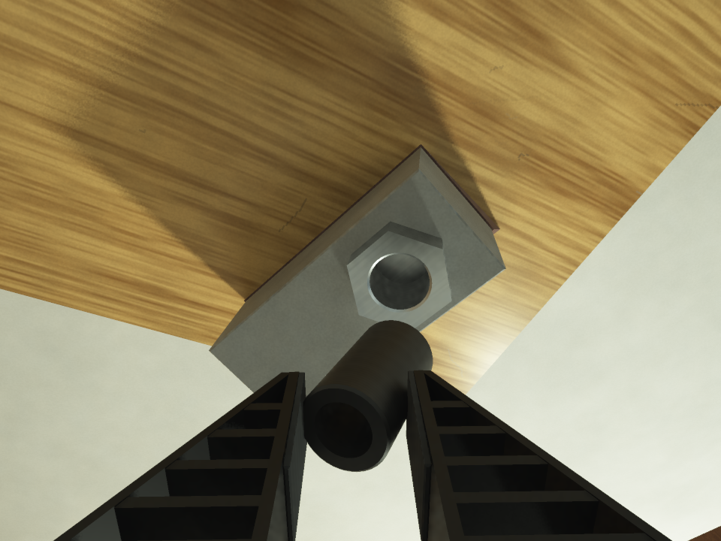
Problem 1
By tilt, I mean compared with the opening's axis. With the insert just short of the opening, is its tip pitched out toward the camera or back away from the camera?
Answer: Back away from the camera
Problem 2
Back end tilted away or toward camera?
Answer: toward
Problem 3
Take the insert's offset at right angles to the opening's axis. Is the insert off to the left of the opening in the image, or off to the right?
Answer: It's off to the right.
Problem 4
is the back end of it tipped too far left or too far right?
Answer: left
